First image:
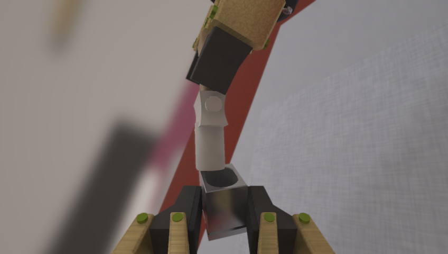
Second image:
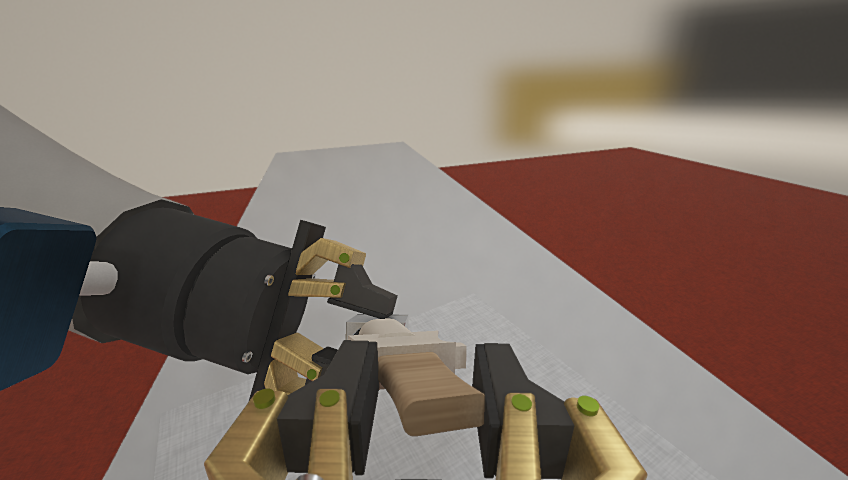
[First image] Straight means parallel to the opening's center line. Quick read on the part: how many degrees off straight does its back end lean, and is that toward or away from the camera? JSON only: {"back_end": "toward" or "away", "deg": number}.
{"back_end": "away", "deg": 20}
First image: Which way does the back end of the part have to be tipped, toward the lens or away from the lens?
Toward the lens
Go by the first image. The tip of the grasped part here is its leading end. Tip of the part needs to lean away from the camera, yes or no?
Yes
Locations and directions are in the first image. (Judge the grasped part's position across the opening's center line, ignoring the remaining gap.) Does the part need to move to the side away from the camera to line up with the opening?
No
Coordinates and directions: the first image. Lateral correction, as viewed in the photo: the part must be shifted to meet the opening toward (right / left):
Right
